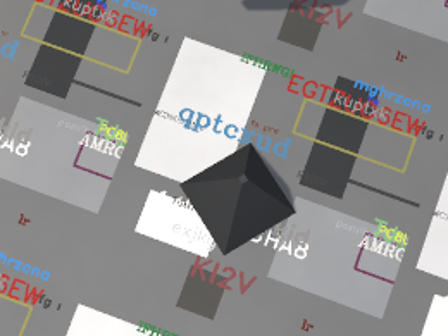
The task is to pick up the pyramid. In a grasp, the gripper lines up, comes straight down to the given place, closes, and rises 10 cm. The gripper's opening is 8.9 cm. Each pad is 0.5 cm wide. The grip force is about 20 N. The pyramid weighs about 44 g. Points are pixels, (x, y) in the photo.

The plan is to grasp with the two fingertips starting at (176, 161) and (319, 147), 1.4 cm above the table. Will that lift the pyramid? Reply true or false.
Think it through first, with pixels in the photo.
Way in: clear.
The fingers overlap it by 0.6 cm from their tips.
They meet a corner or a slope.
That's too steep for friction to hold.
Answer: false
